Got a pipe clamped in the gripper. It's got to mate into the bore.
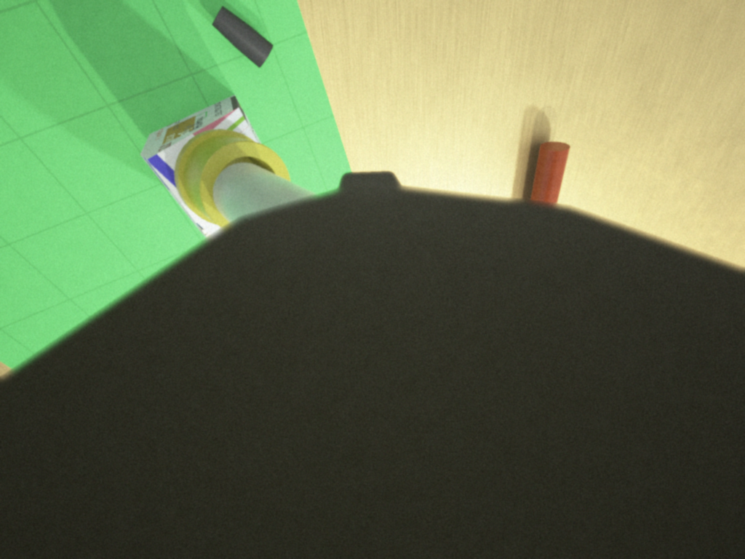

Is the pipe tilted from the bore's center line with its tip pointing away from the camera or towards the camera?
Away
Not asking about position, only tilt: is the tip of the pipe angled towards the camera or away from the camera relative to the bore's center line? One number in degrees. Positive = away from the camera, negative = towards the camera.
4.7
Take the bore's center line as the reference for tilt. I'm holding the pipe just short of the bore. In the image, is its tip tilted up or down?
Up
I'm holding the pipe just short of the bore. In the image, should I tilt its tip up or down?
Down
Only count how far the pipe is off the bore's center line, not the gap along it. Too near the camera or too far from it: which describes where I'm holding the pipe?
Too near the camera.
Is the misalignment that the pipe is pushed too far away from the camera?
No
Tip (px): x=245, y=194
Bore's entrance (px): x=249, y=190
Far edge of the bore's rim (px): x=275, y=204
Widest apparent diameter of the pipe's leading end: 62 px
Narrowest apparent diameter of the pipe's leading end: 61 px
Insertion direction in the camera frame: [-0.62, -0.36, 0.69]
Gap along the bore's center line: 3.0 mm
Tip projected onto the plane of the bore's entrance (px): x=242, y=192
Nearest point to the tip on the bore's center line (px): x=252, y=191
